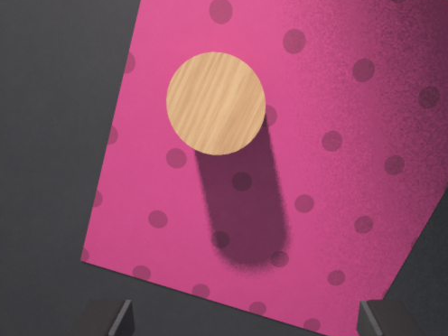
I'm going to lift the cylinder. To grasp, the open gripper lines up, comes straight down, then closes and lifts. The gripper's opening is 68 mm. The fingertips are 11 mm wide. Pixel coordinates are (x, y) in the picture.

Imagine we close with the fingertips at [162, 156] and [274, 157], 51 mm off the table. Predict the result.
A finger catches its edge, and pushes it aside.
